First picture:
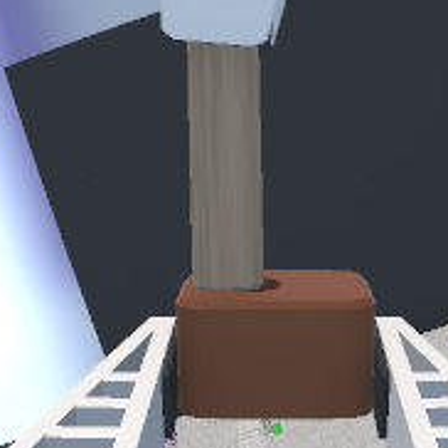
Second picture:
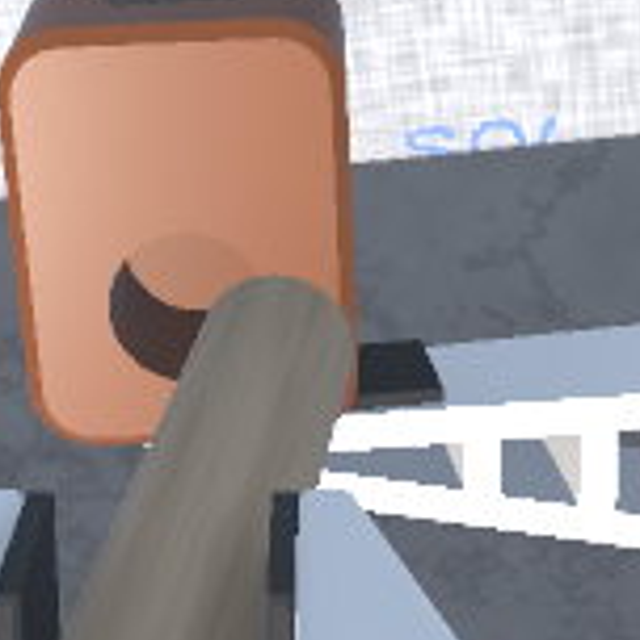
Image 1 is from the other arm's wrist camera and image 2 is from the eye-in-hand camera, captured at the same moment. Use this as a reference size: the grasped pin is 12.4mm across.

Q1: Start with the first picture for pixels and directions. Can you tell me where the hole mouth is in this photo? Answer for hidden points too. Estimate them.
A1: (247, 284)

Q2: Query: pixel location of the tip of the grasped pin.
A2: (228, 288)

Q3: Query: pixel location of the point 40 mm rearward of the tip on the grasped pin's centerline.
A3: (223, 57)

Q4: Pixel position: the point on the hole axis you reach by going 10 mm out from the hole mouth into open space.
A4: (246, 229)

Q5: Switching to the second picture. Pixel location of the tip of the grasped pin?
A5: (279, 343)

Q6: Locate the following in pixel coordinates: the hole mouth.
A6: (188, 308)

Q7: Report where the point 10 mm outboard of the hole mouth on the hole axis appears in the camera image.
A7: (181, 354)

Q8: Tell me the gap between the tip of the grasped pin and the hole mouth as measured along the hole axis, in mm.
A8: 1 mm

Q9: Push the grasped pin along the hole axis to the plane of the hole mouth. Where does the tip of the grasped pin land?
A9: (279, 339)

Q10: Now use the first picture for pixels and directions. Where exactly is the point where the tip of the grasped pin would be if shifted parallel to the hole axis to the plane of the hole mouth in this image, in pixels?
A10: (228, 293)

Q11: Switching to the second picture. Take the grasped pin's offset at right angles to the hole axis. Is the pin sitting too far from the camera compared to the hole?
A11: Yes

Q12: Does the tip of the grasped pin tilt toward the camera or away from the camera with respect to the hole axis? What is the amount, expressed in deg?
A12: toward, 2°

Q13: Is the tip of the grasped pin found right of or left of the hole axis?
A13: right

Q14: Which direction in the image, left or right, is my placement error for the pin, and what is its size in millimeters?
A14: Right, 7 mm

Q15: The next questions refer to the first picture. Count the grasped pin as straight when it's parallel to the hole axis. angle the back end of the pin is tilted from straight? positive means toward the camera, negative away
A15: -8°

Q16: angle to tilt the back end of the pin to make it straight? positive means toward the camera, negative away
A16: +8°
